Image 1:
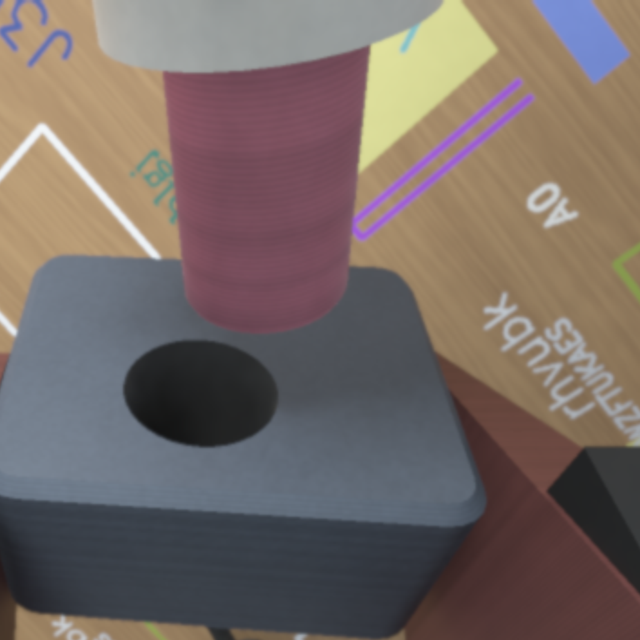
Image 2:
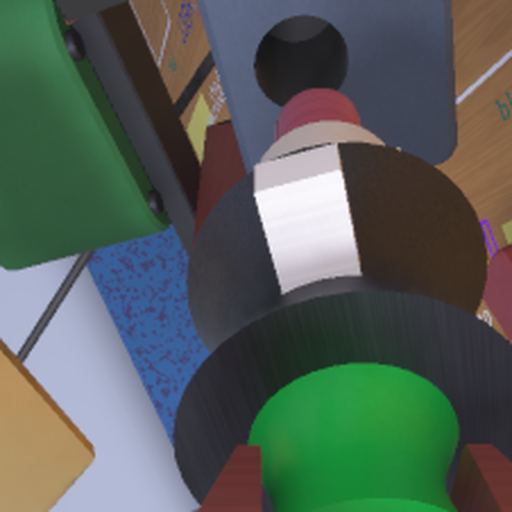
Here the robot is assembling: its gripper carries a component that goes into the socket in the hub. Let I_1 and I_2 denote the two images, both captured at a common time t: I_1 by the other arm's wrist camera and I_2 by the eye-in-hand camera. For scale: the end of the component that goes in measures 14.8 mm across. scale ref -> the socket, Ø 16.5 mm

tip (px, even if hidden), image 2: [317, 131]
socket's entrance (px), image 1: [200, 389]
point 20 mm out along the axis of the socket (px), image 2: [306, 134]
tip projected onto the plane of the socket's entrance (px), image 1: [246, 383]
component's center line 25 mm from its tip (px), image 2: [325, 206]

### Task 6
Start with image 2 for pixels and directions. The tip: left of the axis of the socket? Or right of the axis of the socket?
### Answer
right

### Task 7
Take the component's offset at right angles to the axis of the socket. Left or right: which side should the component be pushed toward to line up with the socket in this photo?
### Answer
left

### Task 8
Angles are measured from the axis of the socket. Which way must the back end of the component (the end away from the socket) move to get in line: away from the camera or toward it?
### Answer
Away from the camera
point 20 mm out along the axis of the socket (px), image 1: [220, 217]
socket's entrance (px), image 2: [301, 64]
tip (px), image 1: [263, 287]
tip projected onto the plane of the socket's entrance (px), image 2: [313, 89]
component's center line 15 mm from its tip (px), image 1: [263, 123]

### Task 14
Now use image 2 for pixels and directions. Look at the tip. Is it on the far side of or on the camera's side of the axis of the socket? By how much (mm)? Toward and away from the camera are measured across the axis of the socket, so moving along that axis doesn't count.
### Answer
far side, 4.7 mm

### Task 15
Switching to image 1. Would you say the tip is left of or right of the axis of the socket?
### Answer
right
